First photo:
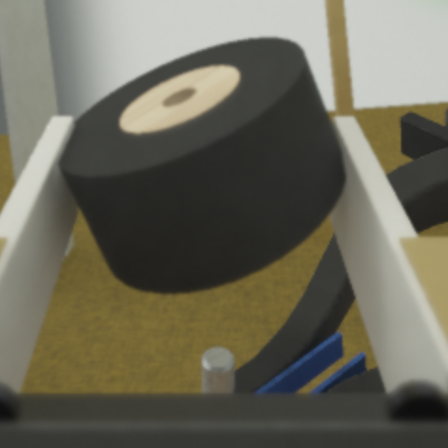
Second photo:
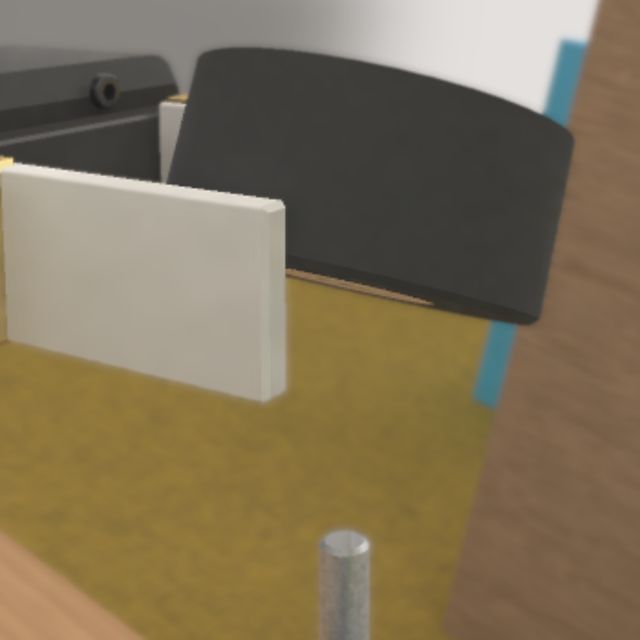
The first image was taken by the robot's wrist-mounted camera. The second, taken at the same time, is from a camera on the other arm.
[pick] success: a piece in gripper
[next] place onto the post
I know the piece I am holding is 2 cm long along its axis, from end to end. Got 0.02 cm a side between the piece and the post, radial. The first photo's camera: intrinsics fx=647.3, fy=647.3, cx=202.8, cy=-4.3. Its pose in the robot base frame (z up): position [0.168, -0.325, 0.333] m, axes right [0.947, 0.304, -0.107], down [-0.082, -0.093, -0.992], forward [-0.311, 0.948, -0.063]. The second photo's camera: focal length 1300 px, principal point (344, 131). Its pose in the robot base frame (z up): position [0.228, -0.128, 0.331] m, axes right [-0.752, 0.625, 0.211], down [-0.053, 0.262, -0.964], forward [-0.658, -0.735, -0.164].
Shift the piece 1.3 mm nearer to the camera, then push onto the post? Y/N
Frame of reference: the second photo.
No. That move goes the wrong way. Swing the piece's rear end 13 degrees to the left and 18 degrees nearer to the camera, pivoting on its leading end. Move the piece 1.3 mm further from the camera. Then push it straight on.
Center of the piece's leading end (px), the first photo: (225, 203)
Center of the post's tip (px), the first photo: (218, 357)
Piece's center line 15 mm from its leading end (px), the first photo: (191, 124)
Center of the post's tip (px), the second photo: (344, 539)
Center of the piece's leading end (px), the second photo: (344, 284)
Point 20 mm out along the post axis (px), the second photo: (344, 367)
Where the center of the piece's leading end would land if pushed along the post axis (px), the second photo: (344, 545)
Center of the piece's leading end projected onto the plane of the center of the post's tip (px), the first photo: (224, 353)
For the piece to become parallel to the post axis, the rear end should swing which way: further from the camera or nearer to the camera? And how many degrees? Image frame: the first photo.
0 degrees
